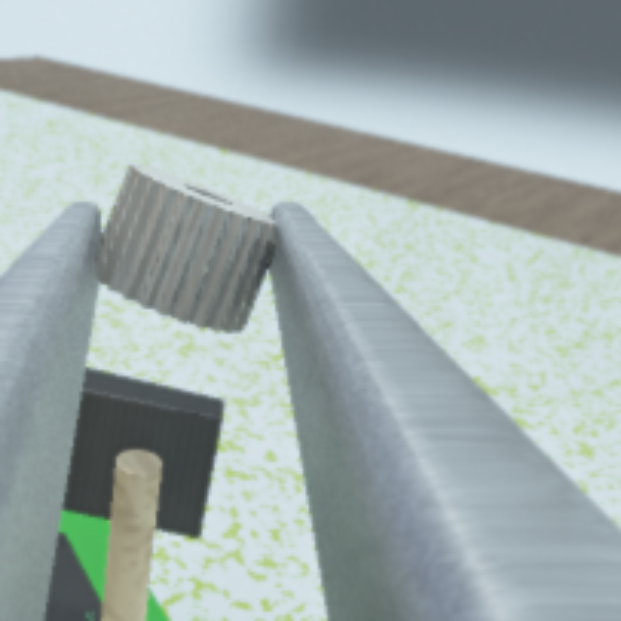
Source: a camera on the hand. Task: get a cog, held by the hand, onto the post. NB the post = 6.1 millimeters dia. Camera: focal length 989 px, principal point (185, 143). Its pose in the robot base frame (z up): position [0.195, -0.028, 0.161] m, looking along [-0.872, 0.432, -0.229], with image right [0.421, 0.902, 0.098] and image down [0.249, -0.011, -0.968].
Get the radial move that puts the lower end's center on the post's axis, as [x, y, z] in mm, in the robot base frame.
[0.2, -1.8, 0.0]

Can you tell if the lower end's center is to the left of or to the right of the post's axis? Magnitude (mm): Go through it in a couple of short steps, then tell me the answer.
Lower end at (167, 298), post at (138, 462)
Gap along the axis ≈ 23.2 mm
Pushed straight on, it lands at (150, 459)
Its miss has a component of 11.5 px right
Scale that way ≈ 7.49 px/mm
Offset = 11.5 / 7.49 = 1.5 mm
Answer: right, 1.5 mm

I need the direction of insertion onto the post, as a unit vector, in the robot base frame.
[0.00, 0.00, -1.00]

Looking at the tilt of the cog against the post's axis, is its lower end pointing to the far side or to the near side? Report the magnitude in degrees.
near side, 10°

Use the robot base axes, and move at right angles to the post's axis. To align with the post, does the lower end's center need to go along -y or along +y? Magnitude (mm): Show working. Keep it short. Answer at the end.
Move right ≈ -1.5 mm, along [0.44, 0.90, 0.00]
Move to the far side ≈ -1.0 mm, along [-0.90, 0.44, 0.00]
y: -1.5 × 0.9 + -1.0 × 0.44 = -1.8 mm
Answer: -y, 1.8 mm

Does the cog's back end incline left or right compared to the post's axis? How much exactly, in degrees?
right, 15°

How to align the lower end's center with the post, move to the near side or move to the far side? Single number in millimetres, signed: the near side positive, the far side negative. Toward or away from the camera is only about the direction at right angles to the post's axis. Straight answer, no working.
+1.0

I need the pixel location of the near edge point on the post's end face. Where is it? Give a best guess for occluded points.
(137, 474)

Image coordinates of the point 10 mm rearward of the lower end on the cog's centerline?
(195, 226)

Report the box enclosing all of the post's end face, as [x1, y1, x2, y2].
[116, 450, 161, 474]

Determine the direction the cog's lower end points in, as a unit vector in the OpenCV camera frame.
[-0.36, 0.93, 0.05]

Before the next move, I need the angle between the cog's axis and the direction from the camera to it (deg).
79°

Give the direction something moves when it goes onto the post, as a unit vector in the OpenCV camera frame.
[-0.10, 0.97, 0.23]

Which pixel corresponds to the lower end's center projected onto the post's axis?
(154, 300)

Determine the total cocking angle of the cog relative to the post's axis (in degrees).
18°
